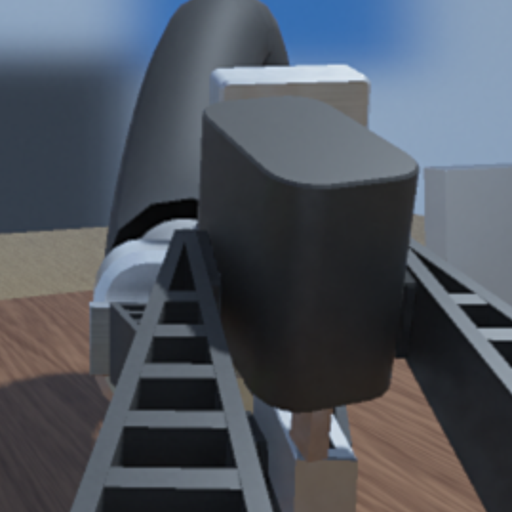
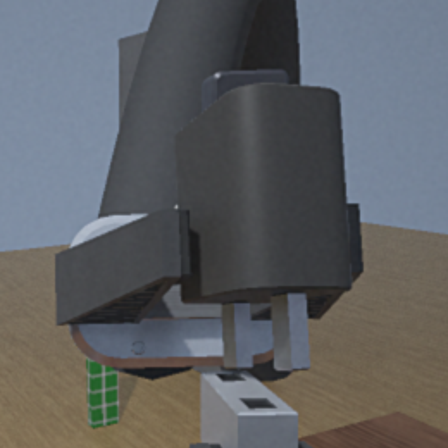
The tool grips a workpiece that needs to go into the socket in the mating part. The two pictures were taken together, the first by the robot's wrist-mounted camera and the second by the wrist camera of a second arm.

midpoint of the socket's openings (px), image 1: (300, 402)
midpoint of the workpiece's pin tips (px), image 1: (278, 405)
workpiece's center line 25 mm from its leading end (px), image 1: (287, 292)
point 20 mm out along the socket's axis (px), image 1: (303, 306)
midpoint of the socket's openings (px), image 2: (243, 389)
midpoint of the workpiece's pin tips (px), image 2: (263, 369)
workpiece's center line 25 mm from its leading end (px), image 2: (257, 255)
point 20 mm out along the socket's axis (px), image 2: (242, 293)
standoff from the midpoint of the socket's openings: 2.7 mm
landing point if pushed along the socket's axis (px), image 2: (263, 382)
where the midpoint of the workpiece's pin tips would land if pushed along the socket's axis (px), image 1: (278, 418)
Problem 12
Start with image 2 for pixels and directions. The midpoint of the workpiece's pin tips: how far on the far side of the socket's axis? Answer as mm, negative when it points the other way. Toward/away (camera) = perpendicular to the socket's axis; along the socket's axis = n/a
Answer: 7.1
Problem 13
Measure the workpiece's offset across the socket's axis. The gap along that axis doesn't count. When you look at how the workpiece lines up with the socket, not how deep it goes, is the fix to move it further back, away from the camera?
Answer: No
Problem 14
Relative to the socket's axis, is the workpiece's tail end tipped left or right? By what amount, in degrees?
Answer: 3° left
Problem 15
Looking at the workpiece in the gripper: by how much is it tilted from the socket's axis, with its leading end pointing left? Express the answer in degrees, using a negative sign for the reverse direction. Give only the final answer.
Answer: -3
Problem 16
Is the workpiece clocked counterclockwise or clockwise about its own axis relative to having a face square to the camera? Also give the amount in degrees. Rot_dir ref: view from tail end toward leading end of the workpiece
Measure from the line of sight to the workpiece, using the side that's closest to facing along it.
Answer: 30° counterclockwise
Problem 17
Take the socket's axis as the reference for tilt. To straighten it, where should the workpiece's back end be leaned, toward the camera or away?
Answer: It should be leaned toward the camera.
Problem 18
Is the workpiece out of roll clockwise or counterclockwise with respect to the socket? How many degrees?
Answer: 15° counterclockwise
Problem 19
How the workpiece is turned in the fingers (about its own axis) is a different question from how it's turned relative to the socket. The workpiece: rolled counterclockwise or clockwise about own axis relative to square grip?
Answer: counterclockwise
